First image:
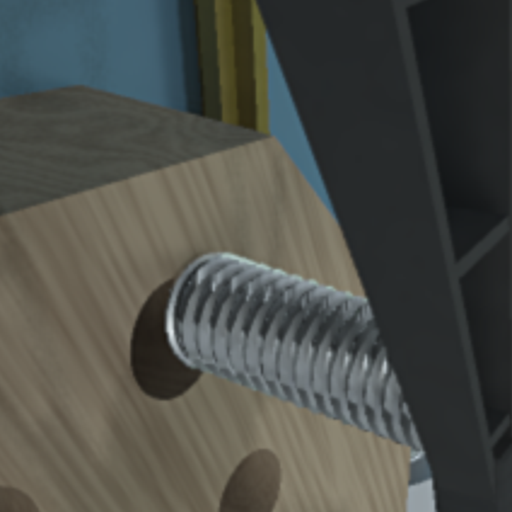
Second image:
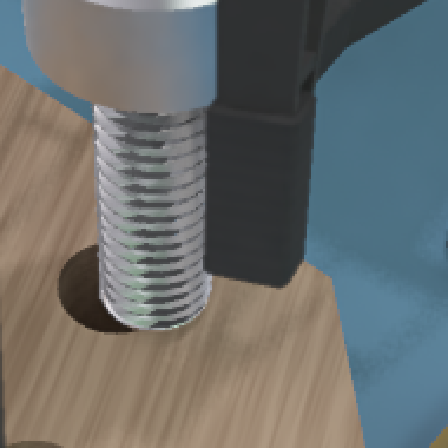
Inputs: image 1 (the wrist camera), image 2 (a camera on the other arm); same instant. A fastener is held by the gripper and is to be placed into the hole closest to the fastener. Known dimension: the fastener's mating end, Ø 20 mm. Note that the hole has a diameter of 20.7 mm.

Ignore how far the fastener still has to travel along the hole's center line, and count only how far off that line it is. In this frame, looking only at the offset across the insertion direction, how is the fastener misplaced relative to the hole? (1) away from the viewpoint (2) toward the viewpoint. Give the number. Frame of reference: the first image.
1
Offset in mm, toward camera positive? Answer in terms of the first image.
-4.1 mm
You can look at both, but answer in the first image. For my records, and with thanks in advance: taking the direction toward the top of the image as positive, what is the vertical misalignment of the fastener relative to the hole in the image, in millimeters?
+6.3 mm
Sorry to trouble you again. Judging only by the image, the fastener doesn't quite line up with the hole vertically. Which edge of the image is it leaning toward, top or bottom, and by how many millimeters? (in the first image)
Top, 6.3 mm
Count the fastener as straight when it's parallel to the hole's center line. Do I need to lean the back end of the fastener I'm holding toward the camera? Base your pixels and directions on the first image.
No.
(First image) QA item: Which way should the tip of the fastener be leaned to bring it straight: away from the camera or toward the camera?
The tip should be leaned 5° toward the camera.
